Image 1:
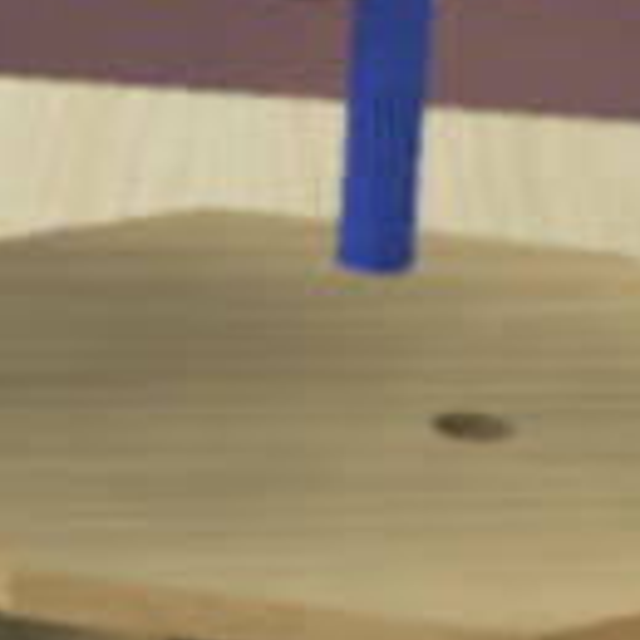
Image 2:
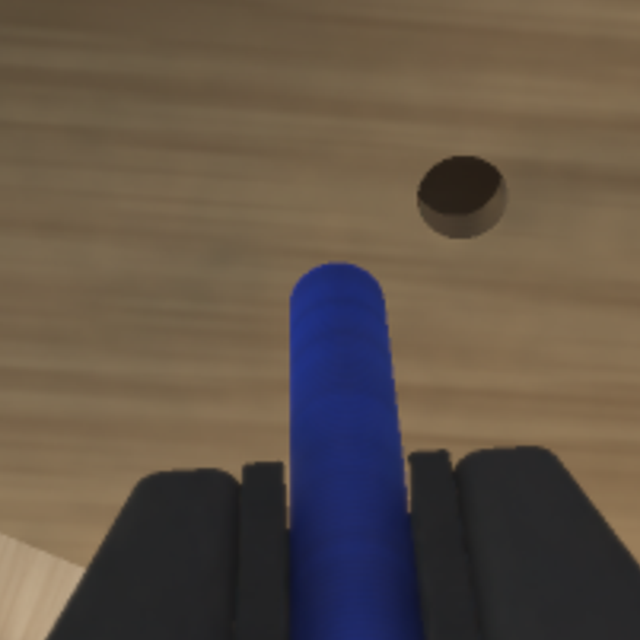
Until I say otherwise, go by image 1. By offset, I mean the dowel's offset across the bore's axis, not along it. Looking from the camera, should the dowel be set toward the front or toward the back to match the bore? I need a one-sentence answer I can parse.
It should be set toward the back.
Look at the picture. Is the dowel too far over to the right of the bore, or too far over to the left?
left
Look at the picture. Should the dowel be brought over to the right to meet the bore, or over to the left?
right
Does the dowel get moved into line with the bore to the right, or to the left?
right
